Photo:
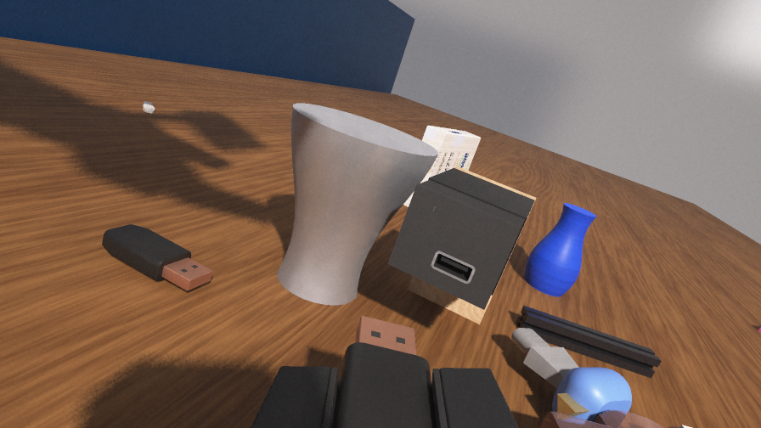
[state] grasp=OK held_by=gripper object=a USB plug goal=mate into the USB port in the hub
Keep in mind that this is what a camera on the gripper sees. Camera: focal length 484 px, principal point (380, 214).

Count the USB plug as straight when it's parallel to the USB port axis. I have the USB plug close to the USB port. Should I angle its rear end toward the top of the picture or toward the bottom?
Top
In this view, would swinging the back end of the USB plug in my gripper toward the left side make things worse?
No
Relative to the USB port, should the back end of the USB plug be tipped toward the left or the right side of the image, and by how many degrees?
Toward the left side, 20 degrees
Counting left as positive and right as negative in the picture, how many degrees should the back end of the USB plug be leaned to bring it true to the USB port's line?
20°
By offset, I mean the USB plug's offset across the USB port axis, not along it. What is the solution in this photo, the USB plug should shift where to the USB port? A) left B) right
B
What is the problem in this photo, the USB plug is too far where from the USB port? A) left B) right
A
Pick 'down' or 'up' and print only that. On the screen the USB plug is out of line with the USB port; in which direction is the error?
up
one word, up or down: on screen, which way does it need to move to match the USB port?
down
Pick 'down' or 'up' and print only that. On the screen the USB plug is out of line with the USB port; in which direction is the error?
up
